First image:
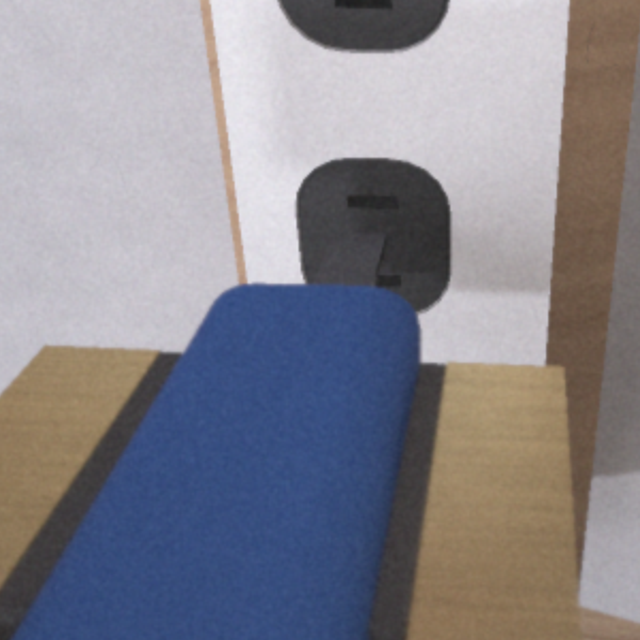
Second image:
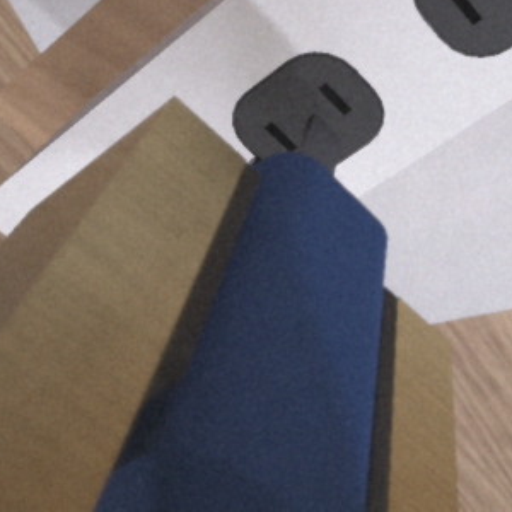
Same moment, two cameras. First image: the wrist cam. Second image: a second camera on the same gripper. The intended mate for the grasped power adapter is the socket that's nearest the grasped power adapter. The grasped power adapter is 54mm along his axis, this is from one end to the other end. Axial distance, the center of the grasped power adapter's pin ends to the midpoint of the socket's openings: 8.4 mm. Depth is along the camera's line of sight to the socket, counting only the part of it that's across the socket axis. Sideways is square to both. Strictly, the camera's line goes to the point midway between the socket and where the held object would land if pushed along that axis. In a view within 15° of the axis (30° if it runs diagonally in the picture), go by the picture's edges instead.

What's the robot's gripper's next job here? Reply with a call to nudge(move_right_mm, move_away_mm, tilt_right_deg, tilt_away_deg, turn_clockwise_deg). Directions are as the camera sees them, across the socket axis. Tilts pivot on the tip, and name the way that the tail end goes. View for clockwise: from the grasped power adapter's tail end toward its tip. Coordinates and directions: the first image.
nudge(0.0, 0.1, 0, 0, 0)

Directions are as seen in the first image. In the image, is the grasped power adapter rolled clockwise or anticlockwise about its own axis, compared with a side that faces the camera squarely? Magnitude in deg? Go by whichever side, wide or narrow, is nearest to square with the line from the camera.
Anticlockwise, 17 degrees

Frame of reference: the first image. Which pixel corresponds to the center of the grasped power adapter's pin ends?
(363, 279)

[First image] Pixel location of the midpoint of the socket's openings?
(374, 242)

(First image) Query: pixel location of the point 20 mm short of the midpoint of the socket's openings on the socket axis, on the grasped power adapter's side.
(343, 344)

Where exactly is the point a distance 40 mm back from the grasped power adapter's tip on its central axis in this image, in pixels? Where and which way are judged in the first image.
(261, 610)

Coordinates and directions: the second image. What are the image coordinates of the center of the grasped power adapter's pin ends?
(296, 148)

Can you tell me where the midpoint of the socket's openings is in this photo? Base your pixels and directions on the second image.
(307, 118)

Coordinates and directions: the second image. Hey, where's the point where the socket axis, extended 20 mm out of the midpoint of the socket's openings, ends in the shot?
(278, 199)

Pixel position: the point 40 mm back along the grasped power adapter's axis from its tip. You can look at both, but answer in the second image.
(203, 409)

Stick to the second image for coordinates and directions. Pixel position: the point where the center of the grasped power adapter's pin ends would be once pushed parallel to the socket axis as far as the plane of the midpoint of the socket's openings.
(307, 118)

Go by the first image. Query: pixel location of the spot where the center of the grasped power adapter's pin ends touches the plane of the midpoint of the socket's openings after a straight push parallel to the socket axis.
(375, 241)
